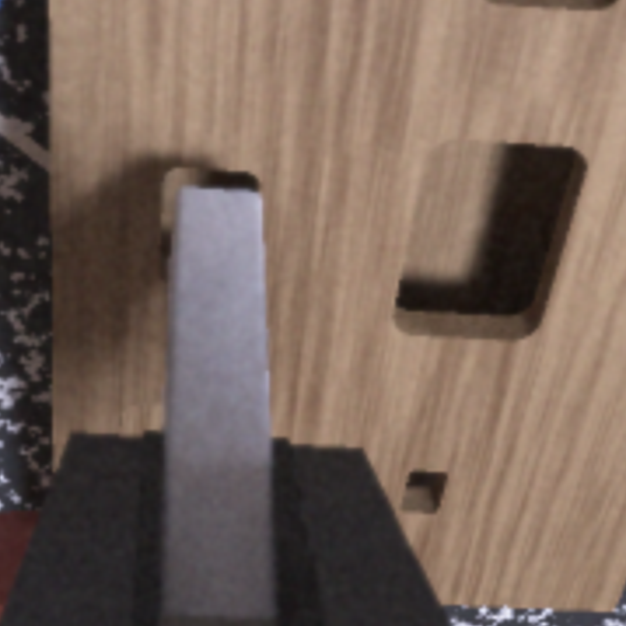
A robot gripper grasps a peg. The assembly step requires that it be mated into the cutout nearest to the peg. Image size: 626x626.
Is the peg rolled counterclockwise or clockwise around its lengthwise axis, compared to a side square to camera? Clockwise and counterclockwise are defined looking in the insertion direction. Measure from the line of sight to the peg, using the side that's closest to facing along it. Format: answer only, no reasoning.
clockwise
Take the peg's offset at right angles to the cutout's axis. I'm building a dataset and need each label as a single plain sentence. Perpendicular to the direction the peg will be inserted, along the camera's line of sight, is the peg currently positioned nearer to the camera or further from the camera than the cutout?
It is positioned nearer to the camera.
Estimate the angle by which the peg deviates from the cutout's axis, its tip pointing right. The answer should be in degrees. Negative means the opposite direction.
0
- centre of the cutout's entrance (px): (207, 230)
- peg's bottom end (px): (213, 247)
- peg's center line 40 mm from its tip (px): (211, 571)
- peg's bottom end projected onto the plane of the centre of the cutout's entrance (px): (213, 180)
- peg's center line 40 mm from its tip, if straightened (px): (211, 571)
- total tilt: 0°
